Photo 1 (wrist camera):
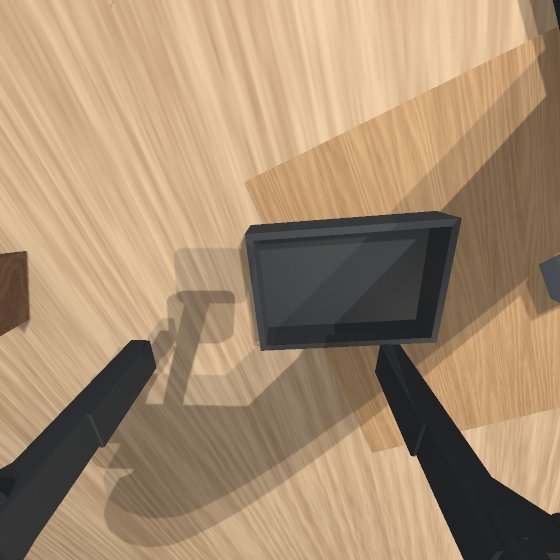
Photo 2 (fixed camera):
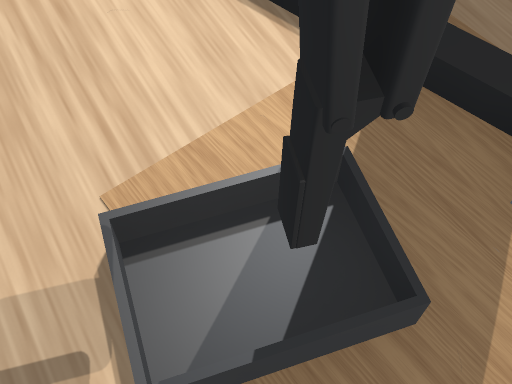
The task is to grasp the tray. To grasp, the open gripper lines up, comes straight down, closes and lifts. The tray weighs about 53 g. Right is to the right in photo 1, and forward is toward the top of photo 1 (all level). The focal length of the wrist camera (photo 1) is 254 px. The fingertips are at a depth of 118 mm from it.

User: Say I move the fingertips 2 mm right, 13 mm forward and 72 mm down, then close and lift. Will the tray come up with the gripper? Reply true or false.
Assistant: false

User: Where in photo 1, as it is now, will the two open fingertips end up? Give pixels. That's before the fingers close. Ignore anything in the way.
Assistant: (202, 270) and (350, 272)

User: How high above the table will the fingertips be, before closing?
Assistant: -6 mm

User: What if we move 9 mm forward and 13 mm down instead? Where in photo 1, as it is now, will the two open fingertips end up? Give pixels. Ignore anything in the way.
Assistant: (162, 322) and (371, 325)

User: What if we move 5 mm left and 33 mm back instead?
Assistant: (156, 403) and (356, 408)

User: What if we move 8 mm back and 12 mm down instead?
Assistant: (167, 351) and (367, 354)

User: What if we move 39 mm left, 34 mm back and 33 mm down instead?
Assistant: (128, 360) and (289, 363)

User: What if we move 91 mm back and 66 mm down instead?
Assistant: (212, 387) and (335, 390)

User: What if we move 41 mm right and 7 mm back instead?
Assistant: (242, 367) and (464, 372)

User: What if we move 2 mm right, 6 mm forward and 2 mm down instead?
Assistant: (157, 340) and (382, 344)
